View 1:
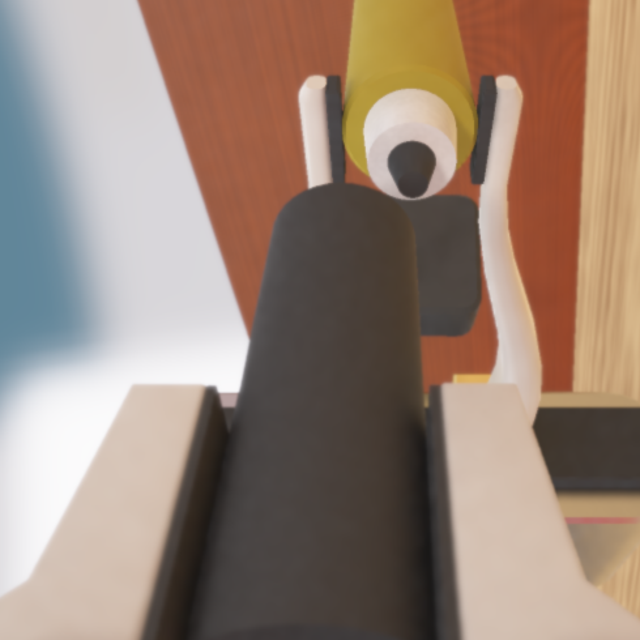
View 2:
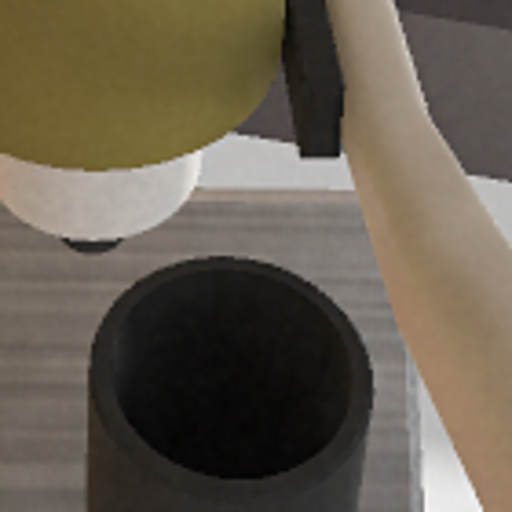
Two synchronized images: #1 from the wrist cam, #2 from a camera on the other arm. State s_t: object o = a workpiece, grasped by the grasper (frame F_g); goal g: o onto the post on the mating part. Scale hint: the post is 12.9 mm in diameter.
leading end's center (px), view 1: [343, 241]
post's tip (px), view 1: [412, 185]
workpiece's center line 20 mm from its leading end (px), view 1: [334, 372]
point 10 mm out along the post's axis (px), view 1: [415, 233]
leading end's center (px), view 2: [231, 367]
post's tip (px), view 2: [92, 226]
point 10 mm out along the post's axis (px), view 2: [89, 347]
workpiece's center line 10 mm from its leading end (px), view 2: [222, 478]
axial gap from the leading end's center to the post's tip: 9.6 mm
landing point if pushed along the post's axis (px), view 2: [240, 249]
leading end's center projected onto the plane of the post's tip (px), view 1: [347, 195]
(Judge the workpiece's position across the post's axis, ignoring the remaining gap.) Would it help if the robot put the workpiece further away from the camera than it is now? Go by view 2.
Yes
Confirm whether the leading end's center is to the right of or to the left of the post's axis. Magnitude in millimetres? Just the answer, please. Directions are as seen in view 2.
8.3 mm right
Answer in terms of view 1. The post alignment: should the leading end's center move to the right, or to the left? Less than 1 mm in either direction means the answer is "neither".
right
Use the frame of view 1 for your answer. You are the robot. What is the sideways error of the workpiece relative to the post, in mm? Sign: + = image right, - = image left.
-8.2 mm
